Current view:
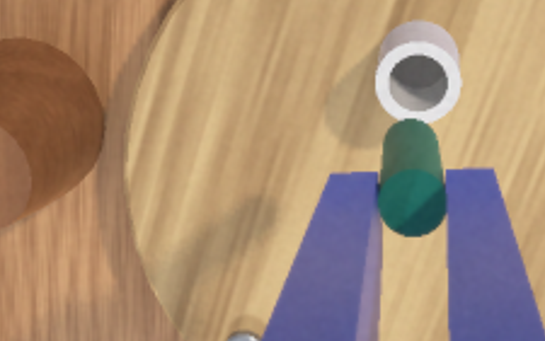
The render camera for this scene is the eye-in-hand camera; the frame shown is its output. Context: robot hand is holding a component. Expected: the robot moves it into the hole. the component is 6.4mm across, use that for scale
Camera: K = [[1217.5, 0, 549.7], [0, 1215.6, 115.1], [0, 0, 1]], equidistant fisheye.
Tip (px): (410, 145)
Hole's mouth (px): (418, 83)
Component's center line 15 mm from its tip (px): (411, 171)
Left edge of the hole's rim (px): (388, 82)
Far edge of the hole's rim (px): (417, 111)
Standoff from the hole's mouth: 21 mm
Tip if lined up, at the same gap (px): (417, 138)
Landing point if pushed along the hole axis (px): (412, 90)
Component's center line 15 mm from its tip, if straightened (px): (409, 195)

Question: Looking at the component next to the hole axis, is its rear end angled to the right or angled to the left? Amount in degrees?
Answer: 1 degree right

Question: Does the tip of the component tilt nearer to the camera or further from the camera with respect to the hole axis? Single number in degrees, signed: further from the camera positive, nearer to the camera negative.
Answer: 10

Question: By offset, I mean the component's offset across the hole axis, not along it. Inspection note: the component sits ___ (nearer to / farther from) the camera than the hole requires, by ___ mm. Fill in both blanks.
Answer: Farther from, 1 mm

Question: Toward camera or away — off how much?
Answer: 1 mm away from the camera.
